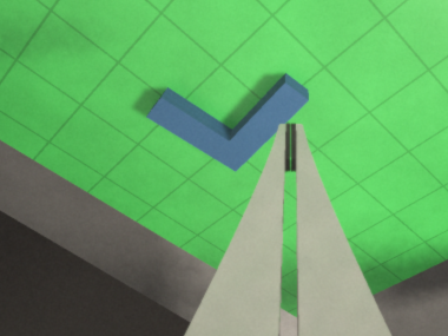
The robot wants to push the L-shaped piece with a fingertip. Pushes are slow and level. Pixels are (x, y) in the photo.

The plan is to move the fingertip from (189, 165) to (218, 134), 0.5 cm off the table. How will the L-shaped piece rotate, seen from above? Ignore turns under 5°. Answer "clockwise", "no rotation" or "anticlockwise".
no rotation
